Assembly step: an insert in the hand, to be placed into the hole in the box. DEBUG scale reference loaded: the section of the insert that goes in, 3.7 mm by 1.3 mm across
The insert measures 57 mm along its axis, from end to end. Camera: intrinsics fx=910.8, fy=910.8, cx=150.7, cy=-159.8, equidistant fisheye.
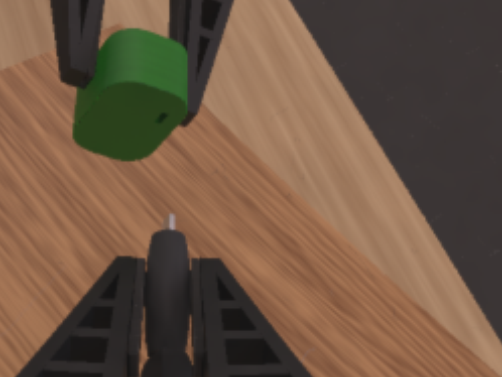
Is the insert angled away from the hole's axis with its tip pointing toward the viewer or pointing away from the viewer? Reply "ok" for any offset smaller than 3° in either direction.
ok
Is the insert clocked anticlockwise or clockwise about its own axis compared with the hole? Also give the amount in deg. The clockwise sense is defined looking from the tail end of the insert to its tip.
Hard to tell from this view: probably between 24° clockwise and 23° anticlockwise. I'd look again from closer, or from another side.
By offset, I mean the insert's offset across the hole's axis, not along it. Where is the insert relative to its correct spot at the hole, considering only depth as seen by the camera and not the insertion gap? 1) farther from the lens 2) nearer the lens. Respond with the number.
1
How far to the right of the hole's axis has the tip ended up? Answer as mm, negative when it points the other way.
2
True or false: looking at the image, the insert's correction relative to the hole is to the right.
False
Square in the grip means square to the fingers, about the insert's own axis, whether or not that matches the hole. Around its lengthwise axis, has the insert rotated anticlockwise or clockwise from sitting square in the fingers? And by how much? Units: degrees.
Hard to tell from this view: somewhere between 52° clockwise and 5° clockwise. I'd look again from closer, or from another side.
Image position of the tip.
(168, 217)
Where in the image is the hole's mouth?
(161, 118)
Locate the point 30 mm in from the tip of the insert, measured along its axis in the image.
(166, 340)
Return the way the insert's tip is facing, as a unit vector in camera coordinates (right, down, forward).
[0.03, -0.57, 0.82]
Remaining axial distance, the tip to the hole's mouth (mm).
21 mm
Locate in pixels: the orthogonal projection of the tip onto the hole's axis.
(159, 193)
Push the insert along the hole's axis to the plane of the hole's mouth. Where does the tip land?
(170, 143)
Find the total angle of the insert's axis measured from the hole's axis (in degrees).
0°
